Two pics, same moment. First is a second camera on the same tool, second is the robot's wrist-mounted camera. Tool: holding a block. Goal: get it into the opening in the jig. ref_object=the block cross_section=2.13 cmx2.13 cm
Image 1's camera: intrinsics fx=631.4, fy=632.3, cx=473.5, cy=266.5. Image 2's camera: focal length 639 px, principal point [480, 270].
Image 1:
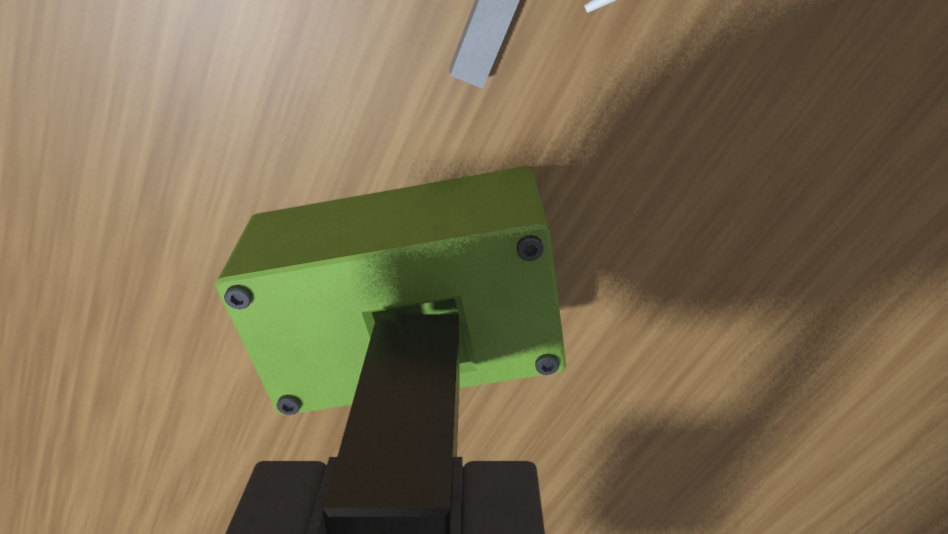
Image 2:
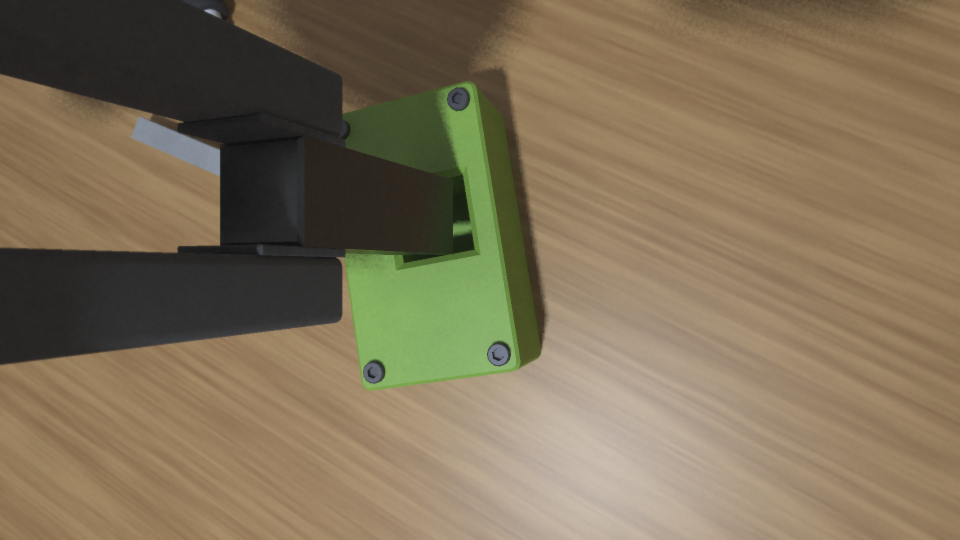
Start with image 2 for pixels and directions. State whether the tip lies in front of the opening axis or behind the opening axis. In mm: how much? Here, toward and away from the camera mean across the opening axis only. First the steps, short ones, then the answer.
Image 2: tip at [421, 218], opening at [430, 218]
Image 1: tip at [419, 346], opening at [421, 342]
Let g be the gap along the axis, d the offset away from image 2's camera, and s the offset downward in image 2
s ≈ 0.8 mm
In image 2 it looks 2.5 mm out along the axis: 0.36 g + 0.93 d - 0.01 s = 2.5
In image 1 it looks 1.2 mm out along the axis: 0.64 g - 0.75 d - 0.18 s = 1.2
Solving: g = 3.6 mm, d = 1.3 mm
=> 1.3 mm behind

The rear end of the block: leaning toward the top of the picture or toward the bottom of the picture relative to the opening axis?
Down

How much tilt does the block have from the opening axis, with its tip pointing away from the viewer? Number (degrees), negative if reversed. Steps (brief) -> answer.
If it were straight, the block would be seen about 22° from end-on
It's seen about 29° from end-on
Its rear end leans 29 - 22 = 7° away from the viewer, so its tip points toward the viewer
=> -7

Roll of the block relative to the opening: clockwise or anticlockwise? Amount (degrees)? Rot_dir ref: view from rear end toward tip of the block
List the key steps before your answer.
Across its tip, its midline runs from [421, 251] to [421, 185]
Matched to the opening, that would run from [426, 250] to [416, 186]
So it's rolled about 10° clockwise
=> 10 degrees clockwise

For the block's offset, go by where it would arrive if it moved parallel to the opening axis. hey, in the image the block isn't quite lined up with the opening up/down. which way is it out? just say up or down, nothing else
down
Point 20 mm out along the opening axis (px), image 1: [419, 394]
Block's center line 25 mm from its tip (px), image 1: [411, 404]
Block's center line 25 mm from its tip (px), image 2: [375, 211]
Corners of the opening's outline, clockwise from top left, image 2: [390, 189], [461, 173], [472, 249], [401, 262]
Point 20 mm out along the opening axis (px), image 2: [405, 210]
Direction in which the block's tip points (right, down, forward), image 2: [0.40, 0.00, 0.92]
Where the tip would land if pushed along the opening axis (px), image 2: [426, 219]
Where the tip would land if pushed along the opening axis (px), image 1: [420, 338]
